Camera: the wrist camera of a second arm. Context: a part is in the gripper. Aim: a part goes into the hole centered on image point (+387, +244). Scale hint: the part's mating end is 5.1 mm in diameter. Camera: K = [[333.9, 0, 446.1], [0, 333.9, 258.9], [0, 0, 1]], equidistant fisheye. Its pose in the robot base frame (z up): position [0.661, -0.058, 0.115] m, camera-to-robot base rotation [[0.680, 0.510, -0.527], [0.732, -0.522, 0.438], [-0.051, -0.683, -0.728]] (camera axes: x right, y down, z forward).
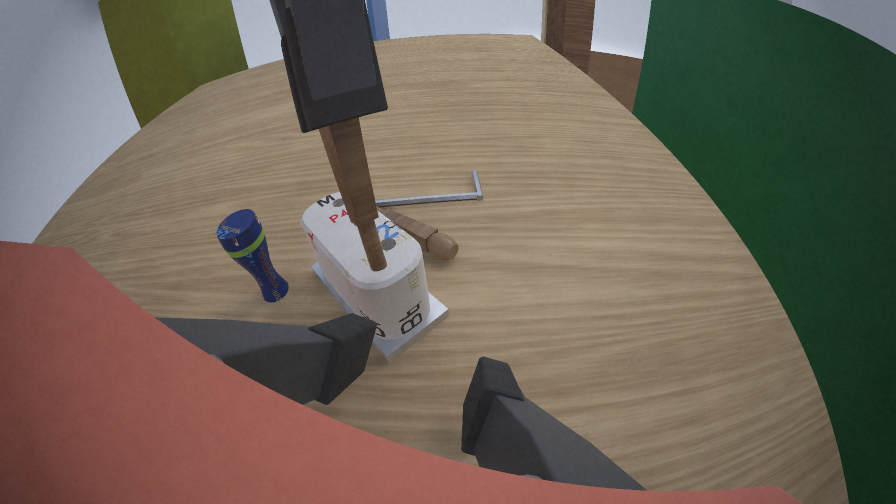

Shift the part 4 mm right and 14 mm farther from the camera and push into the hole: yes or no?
No. Swing the part's back end 20° closer to the camera, pivoting on its tip. Then make that move, and push it straight in.
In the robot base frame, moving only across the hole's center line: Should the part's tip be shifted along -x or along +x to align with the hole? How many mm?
11 mm -x
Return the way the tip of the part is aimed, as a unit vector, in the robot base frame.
[0.33, -0.12, -0.94]
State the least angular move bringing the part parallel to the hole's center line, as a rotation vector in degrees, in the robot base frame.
[7, 19, 0]
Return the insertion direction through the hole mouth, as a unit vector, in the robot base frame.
[0.00, 0.00, -1.00]
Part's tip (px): [379, 267]
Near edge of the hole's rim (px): [389, 249]
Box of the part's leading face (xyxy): [371, 262, 387, 271]
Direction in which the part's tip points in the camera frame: [0.18, 0.87, 0.46]
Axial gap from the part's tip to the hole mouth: 5 mm
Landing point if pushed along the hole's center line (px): [382, 278]
